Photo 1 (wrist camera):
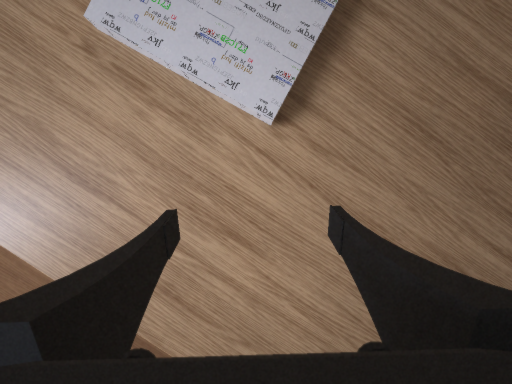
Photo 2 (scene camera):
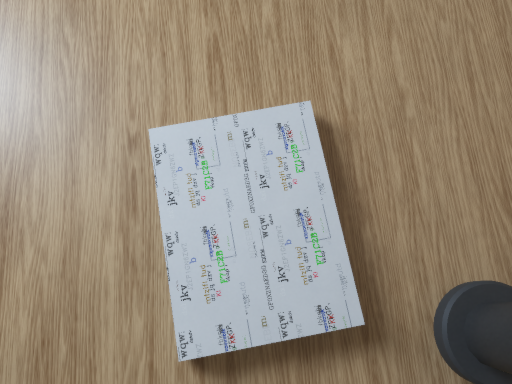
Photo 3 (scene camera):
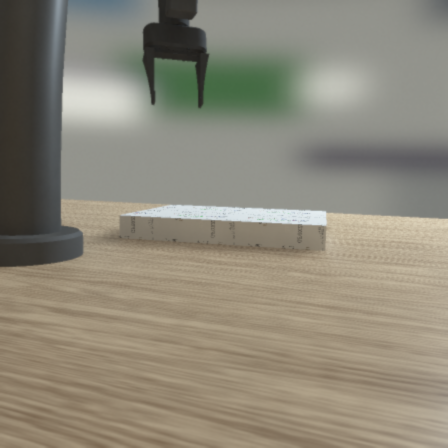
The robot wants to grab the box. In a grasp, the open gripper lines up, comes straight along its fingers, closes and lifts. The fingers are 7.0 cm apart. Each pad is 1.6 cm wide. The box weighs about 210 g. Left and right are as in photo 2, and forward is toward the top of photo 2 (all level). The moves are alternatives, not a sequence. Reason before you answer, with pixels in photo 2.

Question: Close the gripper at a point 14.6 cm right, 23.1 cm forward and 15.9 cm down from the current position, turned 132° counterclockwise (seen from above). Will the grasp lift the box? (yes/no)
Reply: Open fingertips: (261, 177) and (270, 110)
Their height above the table: 1.5 cm
Way in: a finger hits the box at (281, 106).
Answer: no

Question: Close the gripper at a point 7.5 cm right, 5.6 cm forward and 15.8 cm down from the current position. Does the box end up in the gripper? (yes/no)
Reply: Open fingertips: (160, 300) and (210, 365)
Their height above the table: 1.6 cm
Way in: clear.
The fingers overlap it by 1.1 cm from their tips.
They meet a corner or a slope.
That's too steep for friction to hold.
Answer: no
